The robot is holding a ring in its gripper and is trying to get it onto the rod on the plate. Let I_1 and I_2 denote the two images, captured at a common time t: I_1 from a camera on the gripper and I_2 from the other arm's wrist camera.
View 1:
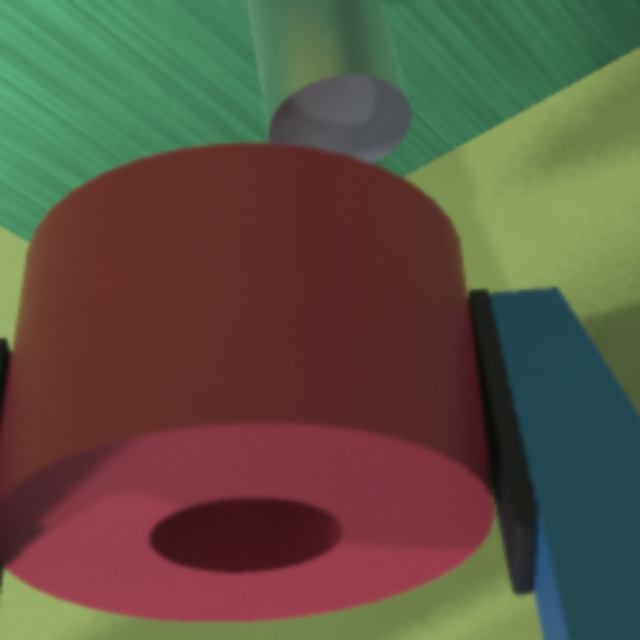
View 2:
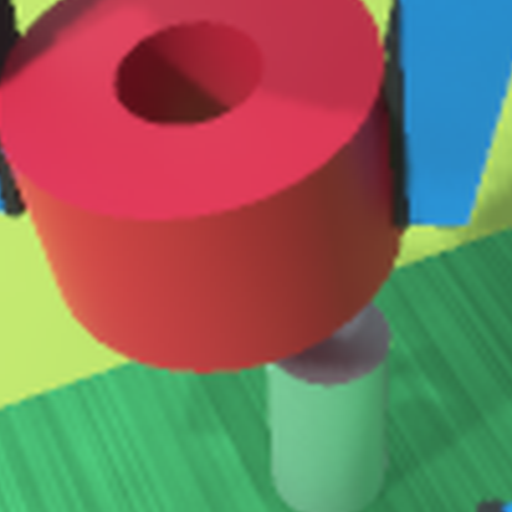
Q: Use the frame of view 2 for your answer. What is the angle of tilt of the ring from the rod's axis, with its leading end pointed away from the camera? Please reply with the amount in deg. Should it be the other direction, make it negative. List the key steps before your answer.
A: If it were straight, the ring would be seen about 43° from end-on
It's seen about 42° from end-on
Its tail end leans 43 - 42 = 1° nearer to the camera, so its leading end points further from the camera
So: 1
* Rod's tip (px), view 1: (340, 125)
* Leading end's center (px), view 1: (248, 272)
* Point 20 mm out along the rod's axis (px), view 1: (380, 311)
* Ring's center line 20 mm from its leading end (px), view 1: (246, 514)
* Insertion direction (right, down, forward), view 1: [-0.19, -0.70, 0.68]
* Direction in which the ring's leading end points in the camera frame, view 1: [-0.08, -0.74, 0.66]
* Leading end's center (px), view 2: (229, 230)
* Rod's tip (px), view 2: (328, 335)
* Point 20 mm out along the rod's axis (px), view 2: (328, 203)
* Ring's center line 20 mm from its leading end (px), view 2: (192, 85)
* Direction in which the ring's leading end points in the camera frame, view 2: [0.09, 0.67, 0.74]
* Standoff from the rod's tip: 14.5 mm
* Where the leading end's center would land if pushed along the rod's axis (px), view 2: (235, 324)
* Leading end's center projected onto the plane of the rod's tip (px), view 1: (231, 138)
